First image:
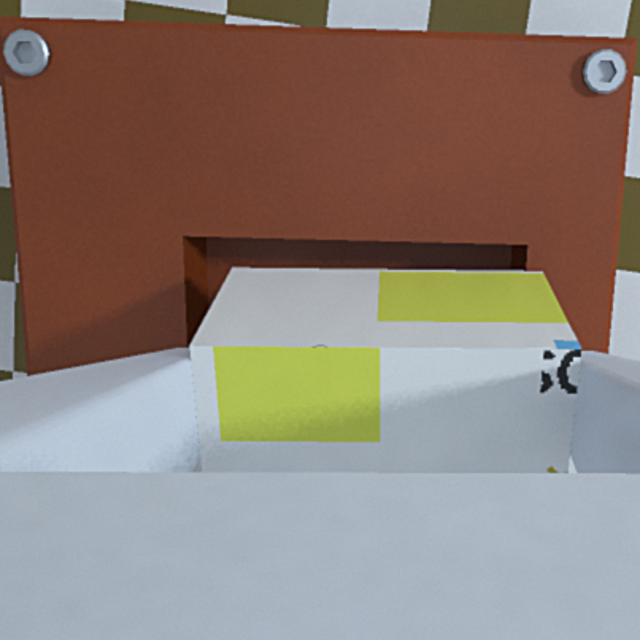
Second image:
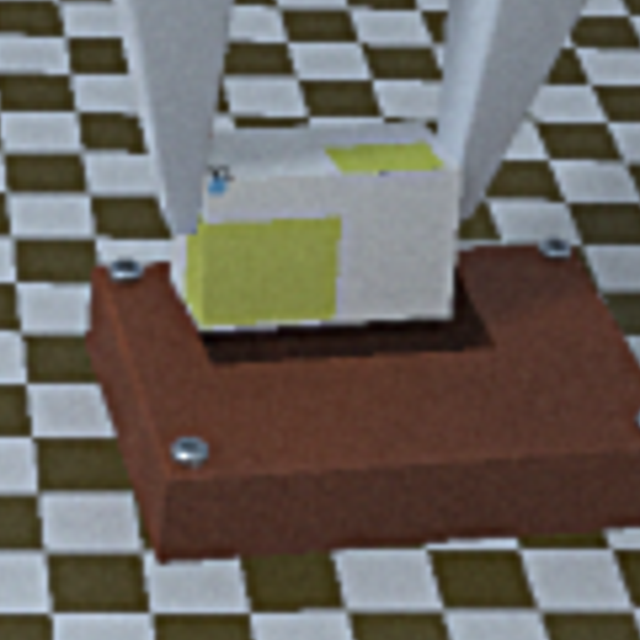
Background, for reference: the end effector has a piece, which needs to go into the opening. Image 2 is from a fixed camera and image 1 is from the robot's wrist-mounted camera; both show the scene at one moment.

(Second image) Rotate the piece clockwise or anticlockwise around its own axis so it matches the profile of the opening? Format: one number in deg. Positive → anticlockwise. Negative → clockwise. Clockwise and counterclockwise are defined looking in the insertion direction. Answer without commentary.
-1

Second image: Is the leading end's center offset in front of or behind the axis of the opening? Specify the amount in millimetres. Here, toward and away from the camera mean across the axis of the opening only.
in front, 1.7 mm

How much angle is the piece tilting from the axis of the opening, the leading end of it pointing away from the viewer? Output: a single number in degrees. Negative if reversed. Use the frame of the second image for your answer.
-9

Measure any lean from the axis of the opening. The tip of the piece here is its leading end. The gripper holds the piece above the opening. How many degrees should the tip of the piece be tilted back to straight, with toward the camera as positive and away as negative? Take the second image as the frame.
-9°

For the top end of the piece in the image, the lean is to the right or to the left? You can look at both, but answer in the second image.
left
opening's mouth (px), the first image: (355,334)
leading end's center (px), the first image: (387,340)
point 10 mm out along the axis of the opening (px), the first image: (353,349)
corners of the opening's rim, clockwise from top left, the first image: (182,236), (527,244), (516,426), (190,420)
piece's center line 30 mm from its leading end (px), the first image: (386,429)
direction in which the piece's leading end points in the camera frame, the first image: [-0.02, -0.40, 0.92]
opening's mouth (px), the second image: (334,310)
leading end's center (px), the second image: (309,297)
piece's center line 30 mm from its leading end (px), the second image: (319,154)
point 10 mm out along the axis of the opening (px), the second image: (340,267)
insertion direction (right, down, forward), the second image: [-0.11, 0.90, 0.41]
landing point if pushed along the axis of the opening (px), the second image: (307,311)
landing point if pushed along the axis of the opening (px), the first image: (387,335)

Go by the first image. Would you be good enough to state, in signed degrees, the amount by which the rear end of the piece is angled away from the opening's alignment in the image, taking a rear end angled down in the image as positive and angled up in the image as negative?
+9°

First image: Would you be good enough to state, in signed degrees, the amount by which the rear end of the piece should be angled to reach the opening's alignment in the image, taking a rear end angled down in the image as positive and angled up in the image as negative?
-9°
